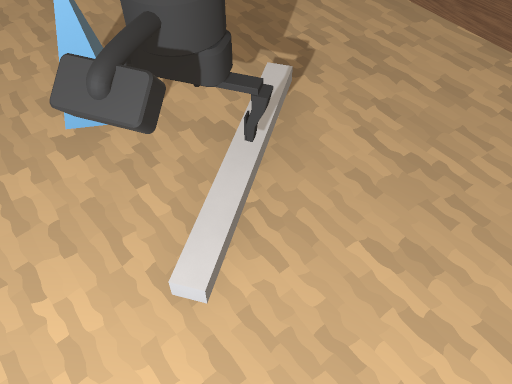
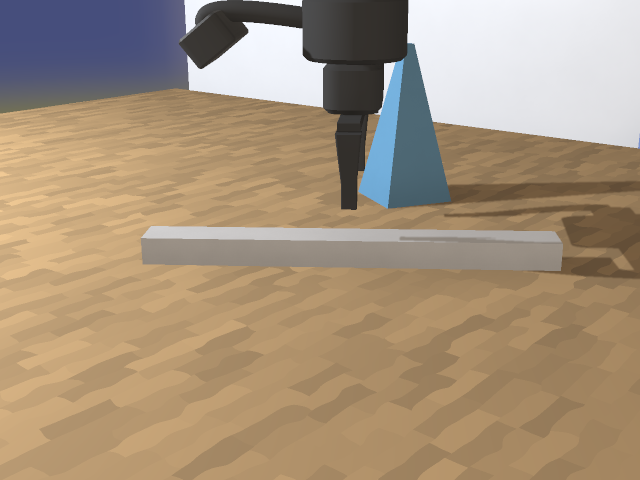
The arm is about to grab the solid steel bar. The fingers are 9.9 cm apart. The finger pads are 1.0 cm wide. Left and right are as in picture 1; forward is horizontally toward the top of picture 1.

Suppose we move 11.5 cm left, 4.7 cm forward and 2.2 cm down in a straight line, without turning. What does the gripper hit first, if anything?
The pyramid
